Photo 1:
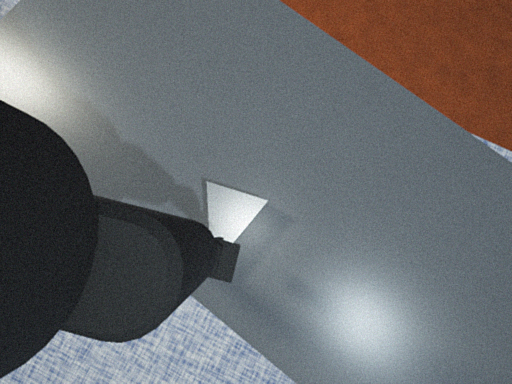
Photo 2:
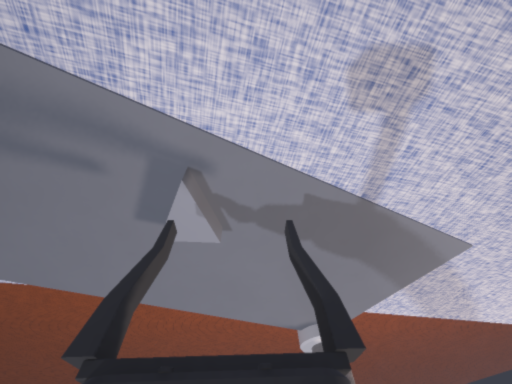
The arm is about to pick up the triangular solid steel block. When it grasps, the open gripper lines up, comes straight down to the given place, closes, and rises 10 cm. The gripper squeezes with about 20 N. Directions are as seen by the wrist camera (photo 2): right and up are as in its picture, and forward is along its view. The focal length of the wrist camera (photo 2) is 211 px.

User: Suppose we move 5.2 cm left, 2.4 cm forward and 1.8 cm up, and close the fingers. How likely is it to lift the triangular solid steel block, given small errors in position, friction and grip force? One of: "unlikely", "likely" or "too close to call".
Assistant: likely

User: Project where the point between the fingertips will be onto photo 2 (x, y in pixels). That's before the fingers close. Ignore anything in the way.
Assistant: (168, 198)

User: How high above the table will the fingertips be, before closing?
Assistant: 1.0 cm
